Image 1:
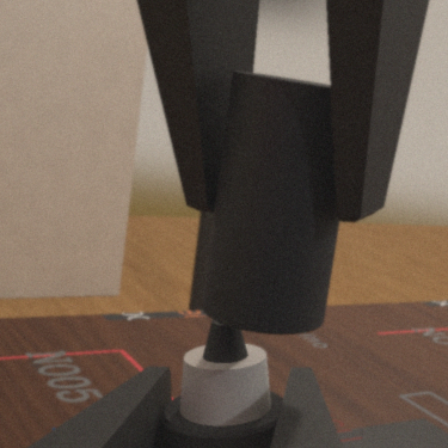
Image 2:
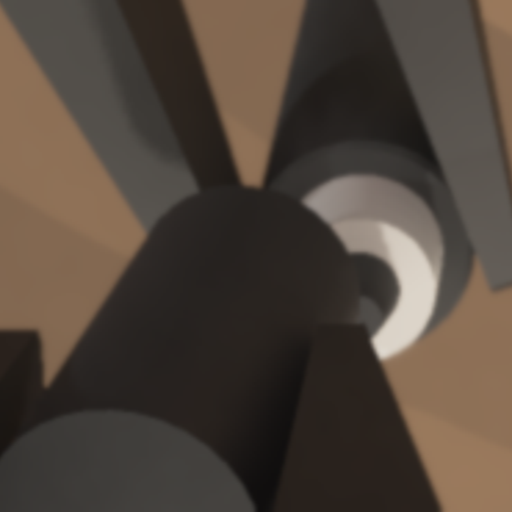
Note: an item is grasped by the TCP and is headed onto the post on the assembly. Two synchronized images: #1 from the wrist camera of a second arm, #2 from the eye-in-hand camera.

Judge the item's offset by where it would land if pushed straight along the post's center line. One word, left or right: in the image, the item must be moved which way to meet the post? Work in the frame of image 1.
left
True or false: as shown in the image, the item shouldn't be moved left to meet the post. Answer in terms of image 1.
False
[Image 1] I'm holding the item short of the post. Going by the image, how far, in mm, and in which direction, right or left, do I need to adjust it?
5.8 mm, left
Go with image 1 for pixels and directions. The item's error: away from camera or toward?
Toward the camera.
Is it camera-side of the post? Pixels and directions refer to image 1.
Yes.
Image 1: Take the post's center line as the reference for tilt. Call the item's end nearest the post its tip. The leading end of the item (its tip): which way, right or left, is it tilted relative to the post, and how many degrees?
Left, 8°
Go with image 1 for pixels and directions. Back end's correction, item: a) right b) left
b
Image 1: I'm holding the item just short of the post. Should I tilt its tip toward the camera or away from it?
Toward the camera.
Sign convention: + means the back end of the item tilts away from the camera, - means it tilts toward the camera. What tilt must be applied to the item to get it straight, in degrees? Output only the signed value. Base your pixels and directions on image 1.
+2
